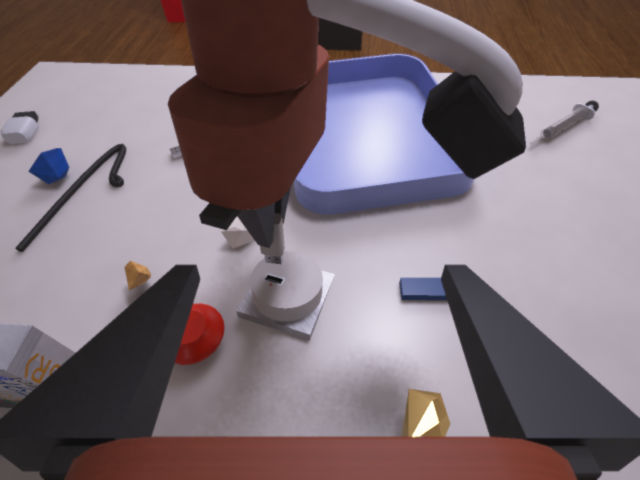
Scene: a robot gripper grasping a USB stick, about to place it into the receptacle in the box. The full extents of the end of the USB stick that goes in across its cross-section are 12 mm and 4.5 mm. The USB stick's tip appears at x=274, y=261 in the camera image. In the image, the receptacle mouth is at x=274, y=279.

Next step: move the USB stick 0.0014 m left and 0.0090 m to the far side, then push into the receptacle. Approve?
Not yet. That move goes the wrong way. Swing the USB stick's rear end 3° to the far side, pivoting on its leading end. Turn it 11° clockwise, as seen from its rear end. Move the USB stick 0.0014 m left and 0.0090 m to the near side. Then slide it straight in.
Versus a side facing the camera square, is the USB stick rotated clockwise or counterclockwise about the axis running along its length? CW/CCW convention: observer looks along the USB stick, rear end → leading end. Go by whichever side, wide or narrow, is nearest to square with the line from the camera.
Clockwise
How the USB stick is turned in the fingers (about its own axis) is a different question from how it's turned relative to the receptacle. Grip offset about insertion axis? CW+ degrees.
-10°
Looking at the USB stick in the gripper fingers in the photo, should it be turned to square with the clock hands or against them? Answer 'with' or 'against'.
with
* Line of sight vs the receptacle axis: 39°
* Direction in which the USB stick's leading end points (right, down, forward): [-0.02, 0.66, 0.75]
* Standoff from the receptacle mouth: 0.0092 m
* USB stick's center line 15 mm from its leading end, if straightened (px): x=272, y=246
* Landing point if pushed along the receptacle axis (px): x=275, y=269
